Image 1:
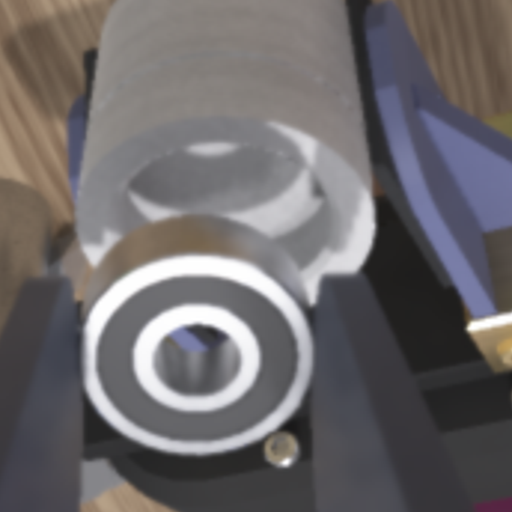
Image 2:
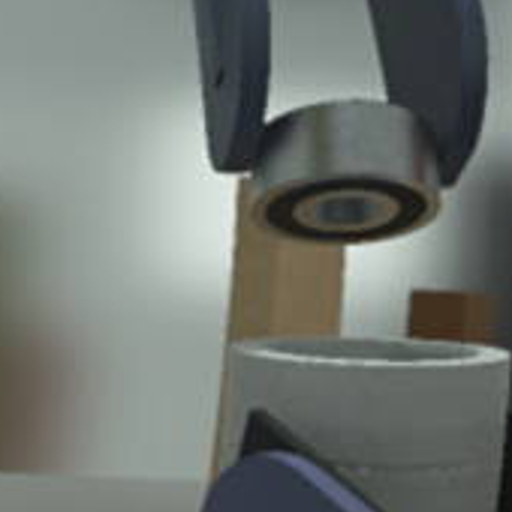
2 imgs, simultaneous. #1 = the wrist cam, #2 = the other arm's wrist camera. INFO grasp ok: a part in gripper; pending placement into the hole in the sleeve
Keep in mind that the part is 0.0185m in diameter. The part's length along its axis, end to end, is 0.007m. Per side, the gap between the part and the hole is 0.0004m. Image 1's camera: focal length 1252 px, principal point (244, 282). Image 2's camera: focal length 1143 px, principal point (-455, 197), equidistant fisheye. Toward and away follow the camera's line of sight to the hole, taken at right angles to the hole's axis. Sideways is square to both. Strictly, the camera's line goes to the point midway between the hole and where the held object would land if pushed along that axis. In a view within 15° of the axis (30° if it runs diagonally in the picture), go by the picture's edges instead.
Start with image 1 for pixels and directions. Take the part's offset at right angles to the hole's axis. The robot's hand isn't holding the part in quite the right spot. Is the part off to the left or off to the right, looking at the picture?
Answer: It's off to the left.
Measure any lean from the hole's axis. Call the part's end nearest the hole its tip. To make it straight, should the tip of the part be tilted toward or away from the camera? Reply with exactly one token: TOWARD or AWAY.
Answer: TOWARD
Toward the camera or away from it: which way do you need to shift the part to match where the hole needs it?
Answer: Away
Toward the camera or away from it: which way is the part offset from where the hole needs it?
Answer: Toward
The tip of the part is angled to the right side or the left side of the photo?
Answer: It is angled to the left side.
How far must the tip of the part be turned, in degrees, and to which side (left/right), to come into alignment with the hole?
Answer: 2 degrees, right
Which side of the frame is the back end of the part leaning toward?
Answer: Right
